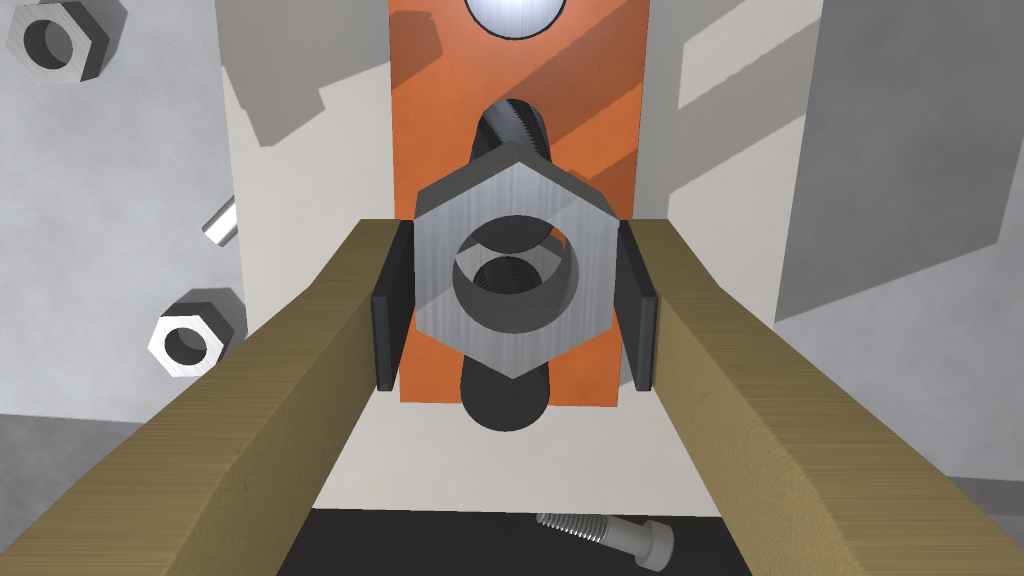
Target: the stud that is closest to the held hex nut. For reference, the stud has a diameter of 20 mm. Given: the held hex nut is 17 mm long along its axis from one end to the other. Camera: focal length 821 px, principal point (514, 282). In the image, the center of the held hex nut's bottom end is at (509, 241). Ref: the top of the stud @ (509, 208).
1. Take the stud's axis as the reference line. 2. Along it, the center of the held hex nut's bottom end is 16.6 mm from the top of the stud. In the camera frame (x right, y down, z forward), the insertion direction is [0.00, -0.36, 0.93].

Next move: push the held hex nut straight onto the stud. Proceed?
No. Tilt the held hex nut's tail end 4 degrees left, pivoting on its leading end. Move the held hex nut 1.3 mm to the near side. Then slide it straight on.
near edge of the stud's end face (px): (510, 163)
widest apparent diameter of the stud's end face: 92 px
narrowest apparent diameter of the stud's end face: 88 px
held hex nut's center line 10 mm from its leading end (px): (513, 261)
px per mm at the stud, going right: 5.1
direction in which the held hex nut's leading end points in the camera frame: [-0.07, -0.36, 0.93]
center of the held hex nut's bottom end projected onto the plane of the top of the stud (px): (509, 215)
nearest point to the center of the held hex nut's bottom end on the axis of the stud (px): (509, 235)
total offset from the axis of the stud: 1.3 mm
